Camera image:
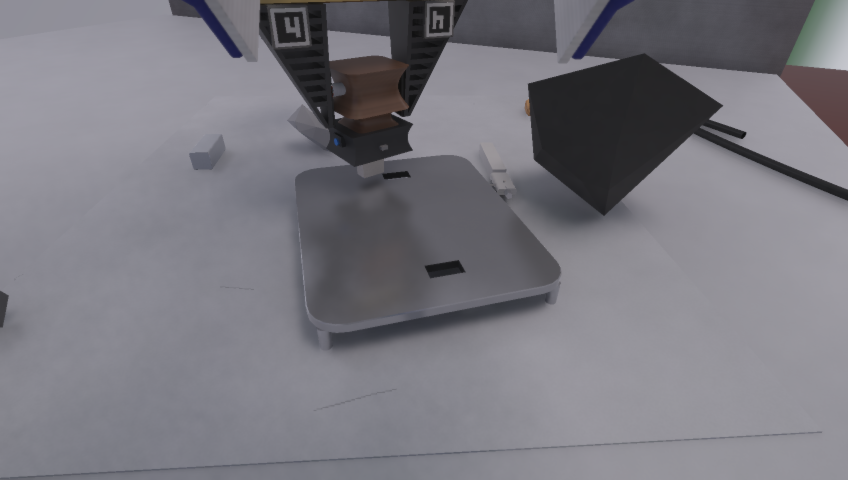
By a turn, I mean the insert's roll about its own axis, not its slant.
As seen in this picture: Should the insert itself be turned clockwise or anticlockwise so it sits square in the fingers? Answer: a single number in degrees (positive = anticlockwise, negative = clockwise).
-10
